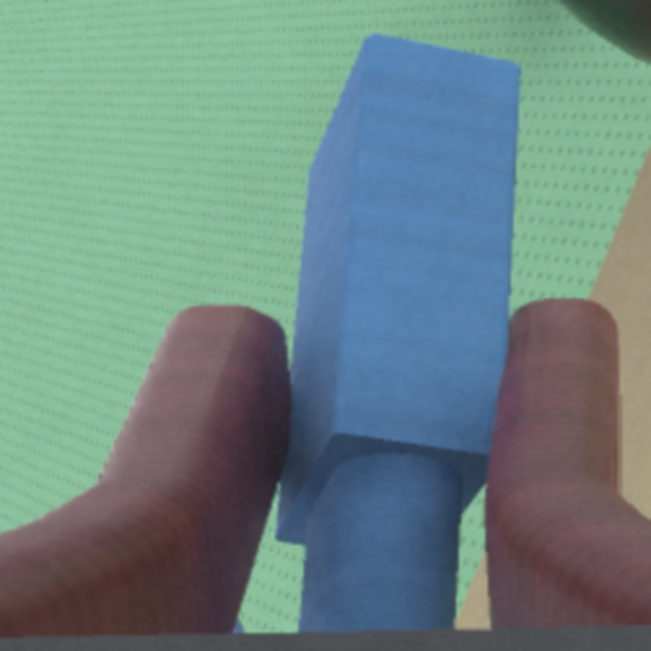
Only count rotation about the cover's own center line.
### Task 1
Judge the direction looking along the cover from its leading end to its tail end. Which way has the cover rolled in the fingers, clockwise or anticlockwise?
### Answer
anticlockwise
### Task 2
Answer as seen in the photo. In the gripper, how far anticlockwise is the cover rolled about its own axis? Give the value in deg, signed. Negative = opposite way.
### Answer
-20.1
